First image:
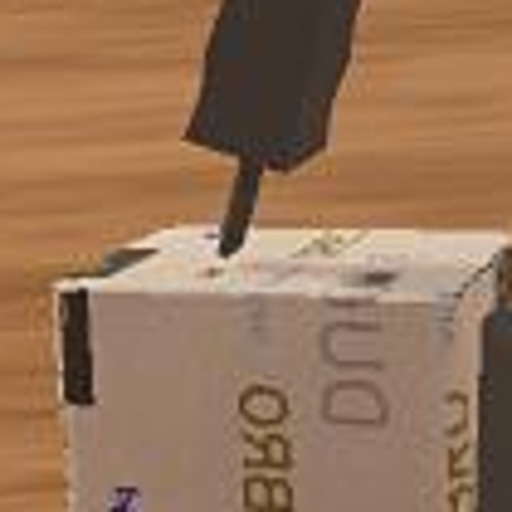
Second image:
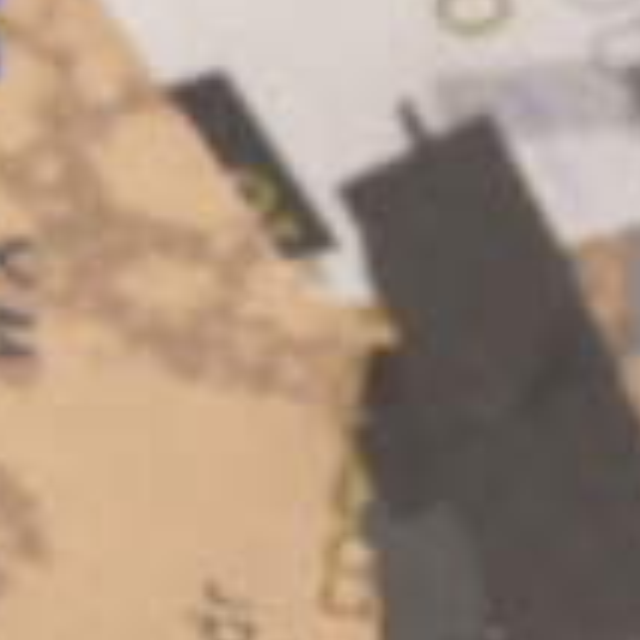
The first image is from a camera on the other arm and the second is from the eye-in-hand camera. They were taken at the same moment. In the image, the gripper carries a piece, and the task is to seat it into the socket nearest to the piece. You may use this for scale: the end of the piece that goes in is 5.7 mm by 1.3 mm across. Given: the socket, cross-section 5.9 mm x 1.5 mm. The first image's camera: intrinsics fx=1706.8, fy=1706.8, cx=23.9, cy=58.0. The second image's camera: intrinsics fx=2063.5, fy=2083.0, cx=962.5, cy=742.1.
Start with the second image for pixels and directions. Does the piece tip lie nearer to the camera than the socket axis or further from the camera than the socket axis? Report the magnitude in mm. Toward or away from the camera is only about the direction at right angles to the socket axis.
Nearer, 4 mm
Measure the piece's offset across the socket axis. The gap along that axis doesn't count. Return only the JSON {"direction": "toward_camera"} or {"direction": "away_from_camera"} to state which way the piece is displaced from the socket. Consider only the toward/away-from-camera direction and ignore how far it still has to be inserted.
{"direction": "toward_camera"}
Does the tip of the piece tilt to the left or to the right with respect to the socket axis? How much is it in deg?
Left, 17.6°
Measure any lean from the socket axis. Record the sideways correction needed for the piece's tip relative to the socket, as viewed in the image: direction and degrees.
Right, 17.6°
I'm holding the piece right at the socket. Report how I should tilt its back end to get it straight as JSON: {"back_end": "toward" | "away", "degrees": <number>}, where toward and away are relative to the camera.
{"back_end": "away", "degrees": 7.6}
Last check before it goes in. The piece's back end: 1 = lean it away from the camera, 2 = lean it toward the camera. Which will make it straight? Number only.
1
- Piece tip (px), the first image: (228, 250)
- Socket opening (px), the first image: (210, 273)
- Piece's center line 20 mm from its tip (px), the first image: (277, 61)
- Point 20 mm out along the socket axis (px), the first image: (199, 69)
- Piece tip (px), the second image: (417, 129)
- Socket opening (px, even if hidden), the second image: (442, 170)
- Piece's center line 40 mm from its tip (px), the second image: (585, 533)
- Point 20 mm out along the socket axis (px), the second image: (412, 373)
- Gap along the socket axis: 1 mm
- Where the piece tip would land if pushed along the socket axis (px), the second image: (419, 116)
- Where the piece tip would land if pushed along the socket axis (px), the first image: (229, 264)
